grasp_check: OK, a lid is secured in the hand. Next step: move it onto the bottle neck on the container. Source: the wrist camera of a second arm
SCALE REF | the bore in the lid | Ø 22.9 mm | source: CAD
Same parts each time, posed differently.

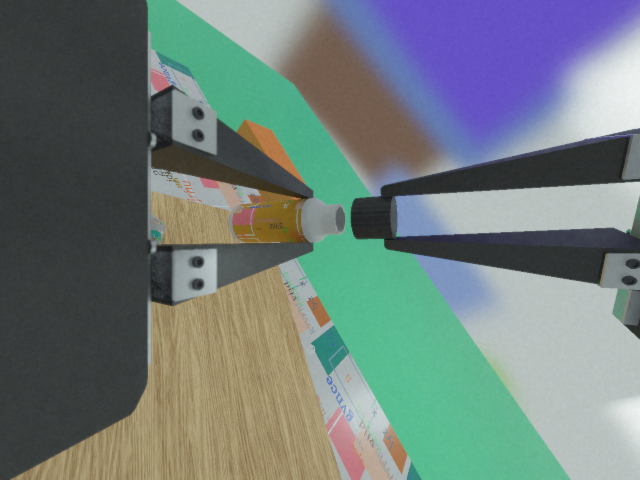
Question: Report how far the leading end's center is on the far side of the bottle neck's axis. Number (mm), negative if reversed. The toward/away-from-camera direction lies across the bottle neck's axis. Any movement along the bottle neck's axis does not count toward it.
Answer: 0
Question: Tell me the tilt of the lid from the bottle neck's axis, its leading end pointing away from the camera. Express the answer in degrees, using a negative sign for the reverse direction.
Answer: 0.0
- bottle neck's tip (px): [340, 219]
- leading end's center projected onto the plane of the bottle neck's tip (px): [340, 219]

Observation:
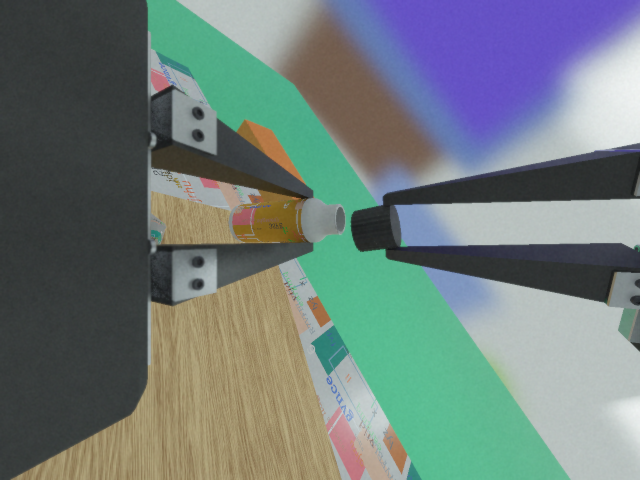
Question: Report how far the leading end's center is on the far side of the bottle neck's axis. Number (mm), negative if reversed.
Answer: -2
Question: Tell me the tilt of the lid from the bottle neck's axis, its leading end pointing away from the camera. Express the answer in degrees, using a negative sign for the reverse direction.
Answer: +3.0
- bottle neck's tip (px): [340, 219]
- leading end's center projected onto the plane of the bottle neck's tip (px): [339, 231]

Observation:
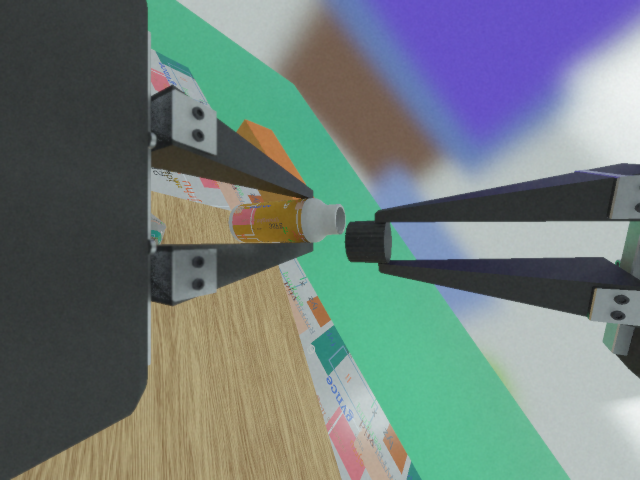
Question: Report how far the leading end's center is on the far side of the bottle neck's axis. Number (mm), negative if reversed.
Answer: -1
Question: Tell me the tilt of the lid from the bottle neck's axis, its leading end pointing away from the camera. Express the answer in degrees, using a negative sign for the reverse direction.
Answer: -0.1
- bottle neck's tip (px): [340, 219]
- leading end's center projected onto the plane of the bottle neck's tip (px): [340, 241]

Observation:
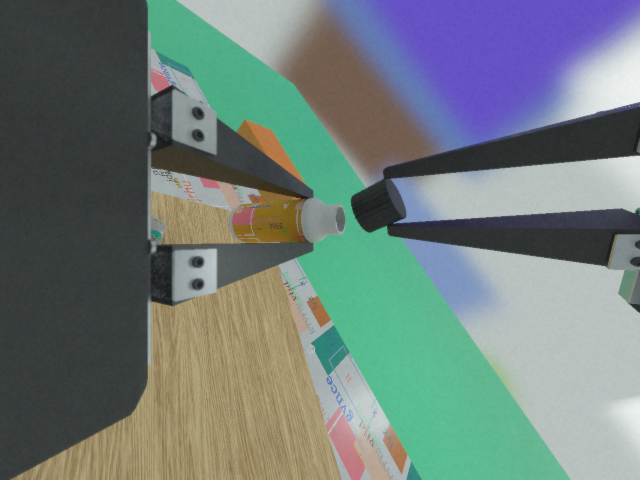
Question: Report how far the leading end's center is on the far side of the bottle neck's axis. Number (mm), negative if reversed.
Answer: +1
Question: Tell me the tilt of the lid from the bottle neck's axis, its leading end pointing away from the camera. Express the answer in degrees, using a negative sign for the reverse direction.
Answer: +7.2
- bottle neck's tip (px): [340, 219]
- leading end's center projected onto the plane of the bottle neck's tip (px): [340, 214]

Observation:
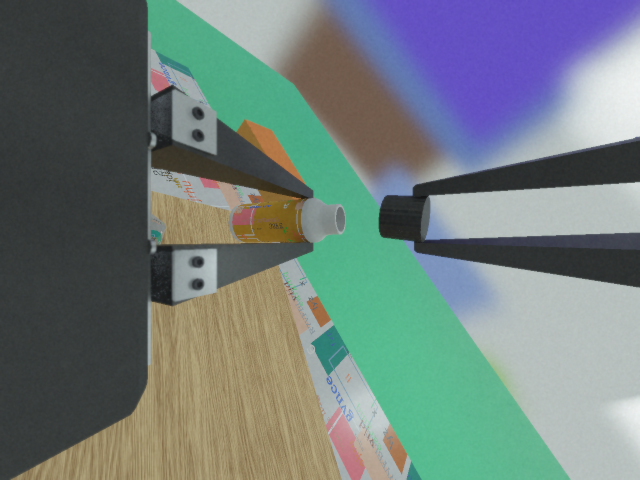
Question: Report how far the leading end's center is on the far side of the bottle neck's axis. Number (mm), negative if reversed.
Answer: +3
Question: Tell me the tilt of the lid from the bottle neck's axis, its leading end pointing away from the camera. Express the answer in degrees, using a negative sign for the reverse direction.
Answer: +7.2
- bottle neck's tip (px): [340, 219]
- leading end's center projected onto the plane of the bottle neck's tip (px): [341, 218]

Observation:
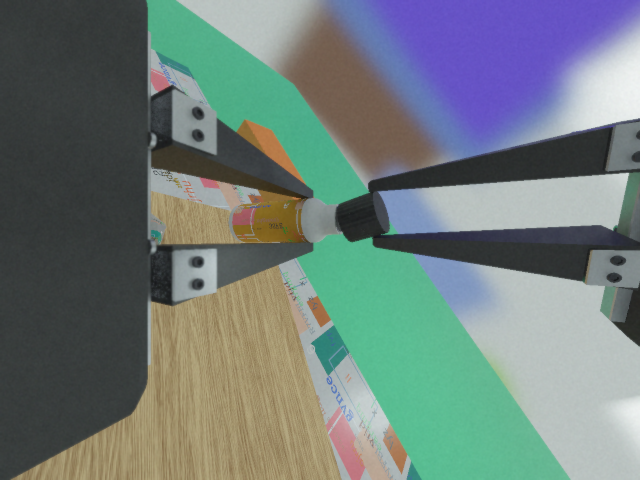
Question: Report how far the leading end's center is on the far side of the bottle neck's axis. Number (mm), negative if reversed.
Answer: -3
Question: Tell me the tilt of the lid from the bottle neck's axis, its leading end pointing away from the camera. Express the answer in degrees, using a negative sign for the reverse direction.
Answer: +4.1
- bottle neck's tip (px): [340, 219]
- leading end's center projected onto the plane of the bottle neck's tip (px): [339, 222]

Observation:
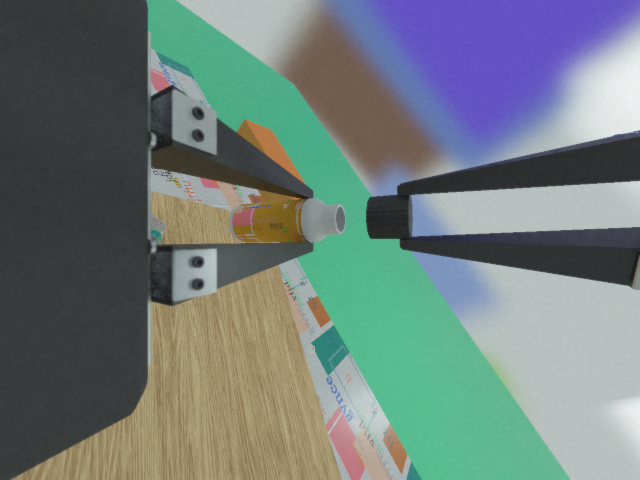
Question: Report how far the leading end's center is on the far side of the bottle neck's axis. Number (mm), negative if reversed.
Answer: 0
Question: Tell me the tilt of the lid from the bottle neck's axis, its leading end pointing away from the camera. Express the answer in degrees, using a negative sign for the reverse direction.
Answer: 0.0
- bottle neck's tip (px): [340, 219]
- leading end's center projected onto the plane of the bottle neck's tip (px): [340, 219]

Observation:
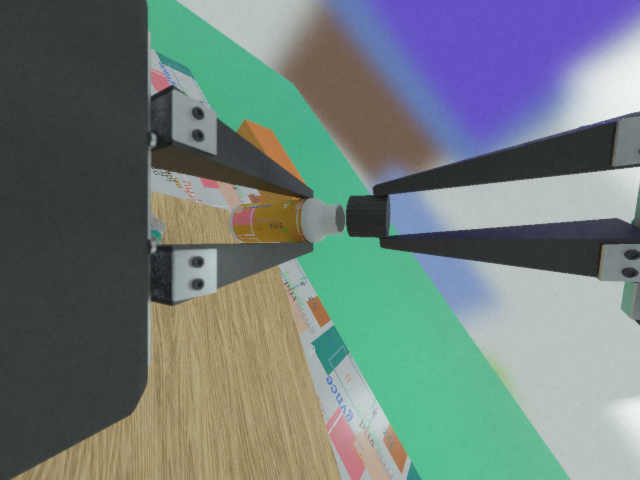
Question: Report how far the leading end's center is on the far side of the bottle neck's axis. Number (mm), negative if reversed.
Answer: -1
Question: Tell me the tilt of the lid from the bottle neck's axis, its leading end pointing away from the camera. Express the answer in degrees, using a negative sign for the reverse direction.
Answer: -4.4
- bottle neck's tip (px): [340, 219]
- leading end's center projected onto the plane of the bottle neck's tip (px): [340, 217]
